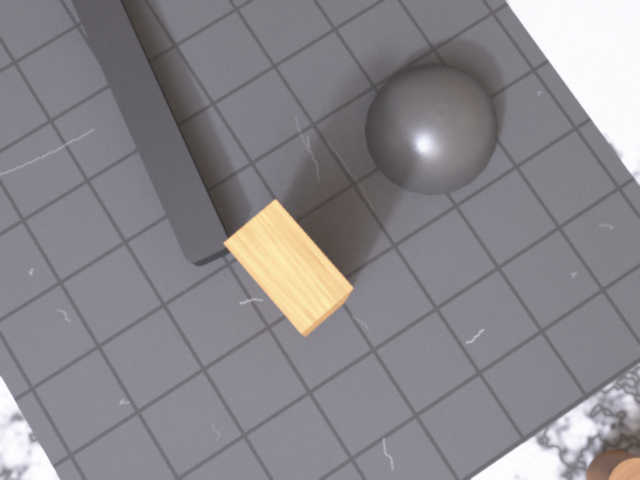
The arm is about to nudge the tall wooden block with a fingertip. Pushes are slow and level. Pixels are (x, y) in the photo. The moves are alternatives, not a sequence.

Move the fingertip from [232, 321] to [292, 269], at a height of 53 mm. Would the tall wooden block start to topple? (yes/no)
yes

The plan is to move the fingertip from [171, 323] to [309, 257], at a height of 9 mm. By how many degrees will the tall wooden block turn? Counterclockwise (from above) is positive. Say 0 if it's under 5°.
-62
